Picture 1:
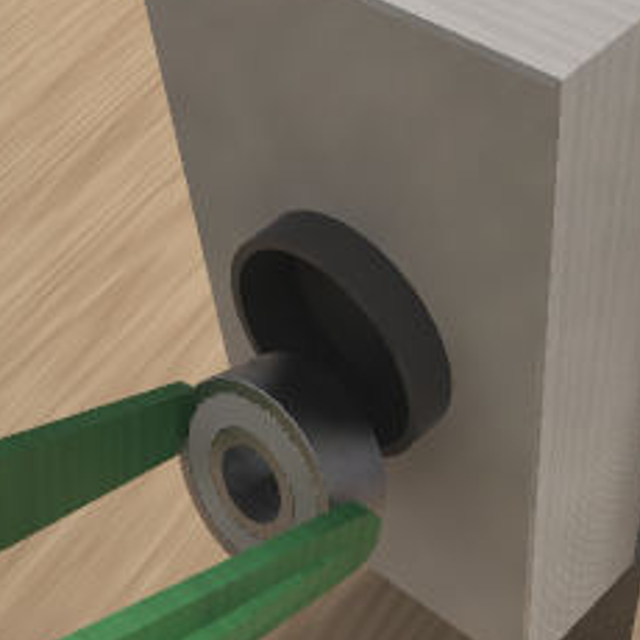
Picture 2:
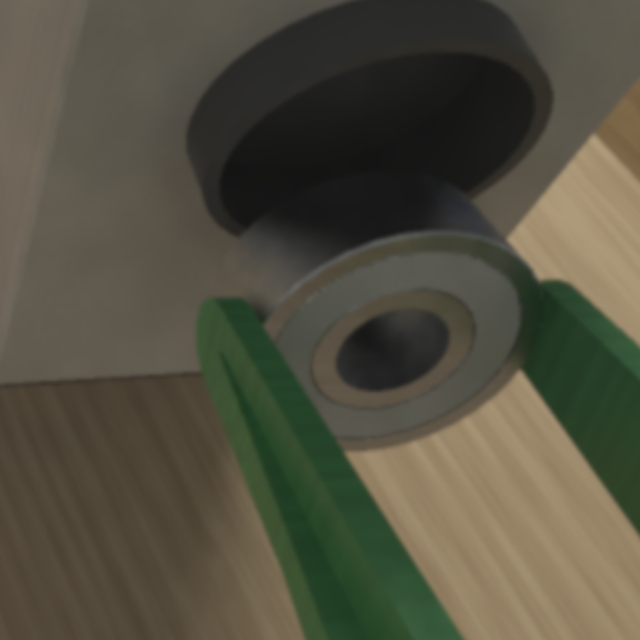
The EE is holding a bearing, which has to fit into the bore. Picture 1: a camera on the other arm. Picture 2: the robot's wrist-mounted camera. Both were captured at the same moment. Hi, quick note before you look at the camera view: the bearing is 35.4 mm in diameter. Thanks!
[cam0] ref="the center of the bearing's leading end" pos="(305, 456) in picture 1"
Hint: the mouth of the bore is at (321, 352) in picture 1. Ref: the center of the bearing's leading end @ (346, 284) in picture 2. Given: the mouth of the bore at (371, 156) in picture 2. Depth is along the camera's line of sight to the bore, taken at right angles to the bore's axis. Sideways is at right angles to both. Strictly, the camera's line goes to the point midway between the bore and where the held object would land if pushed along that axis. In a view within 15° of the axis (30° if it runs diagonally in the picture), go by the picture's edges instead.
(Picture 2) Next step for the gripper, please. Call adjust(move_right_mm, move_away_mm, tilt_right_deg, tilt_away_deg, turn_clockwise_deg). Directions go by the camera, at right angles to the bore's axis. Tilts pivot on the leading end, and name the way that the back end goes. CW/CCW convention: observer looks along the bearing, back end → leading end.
adjust(8.6, -15.3, -9, 16, 0)
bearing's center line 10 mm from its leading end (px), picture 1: (261, 479)
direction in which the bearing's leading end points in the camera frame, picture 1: [0.66, -0.42, 0.62]
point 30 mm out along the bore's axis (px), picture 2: (478, 381)
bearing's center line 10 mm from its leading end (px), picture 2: (383, 337)
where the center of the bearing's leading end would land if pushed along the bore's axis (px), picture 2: (327, 238)
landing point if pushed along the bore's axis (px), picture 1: (335, 431)

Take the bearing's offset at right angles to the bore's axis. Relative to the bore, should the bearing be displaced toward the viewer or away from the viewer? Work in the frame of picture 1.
Toward the viewer

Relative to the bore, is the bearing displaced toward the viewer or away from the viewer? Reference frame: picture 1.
Away from the viewer
